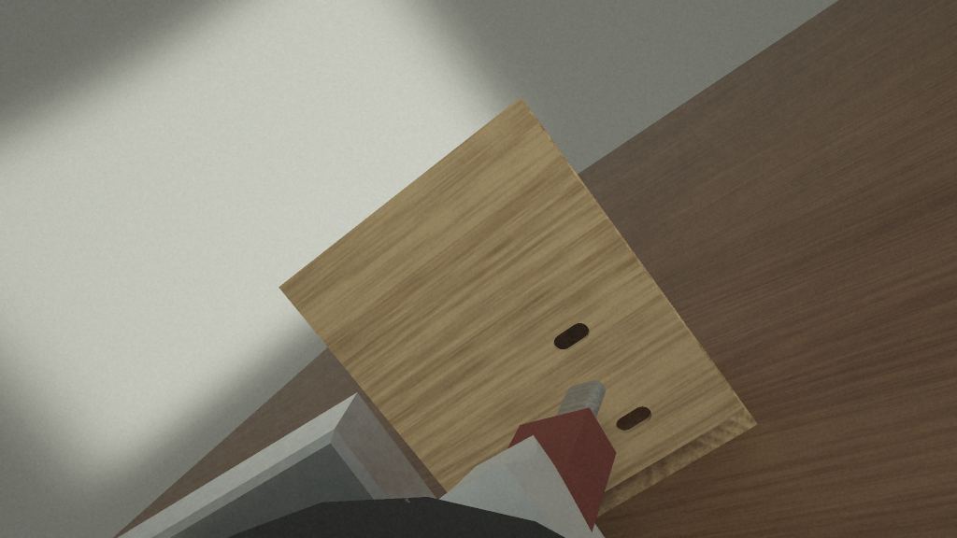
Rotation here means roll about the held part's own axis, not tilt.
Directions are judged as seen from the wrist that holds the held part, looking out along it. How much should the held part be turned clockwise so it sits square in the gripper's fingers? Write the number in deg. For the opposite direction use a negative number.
-3
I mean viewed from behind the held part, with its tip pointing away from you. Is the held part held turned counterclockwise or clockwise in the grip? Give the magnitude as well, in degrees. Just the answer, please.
3° clockwise
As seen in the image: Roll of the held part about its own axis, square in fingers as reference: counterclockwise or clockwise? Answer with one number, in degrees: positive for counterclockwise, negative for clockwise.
-3
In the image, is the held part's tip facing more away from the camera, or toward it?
Away
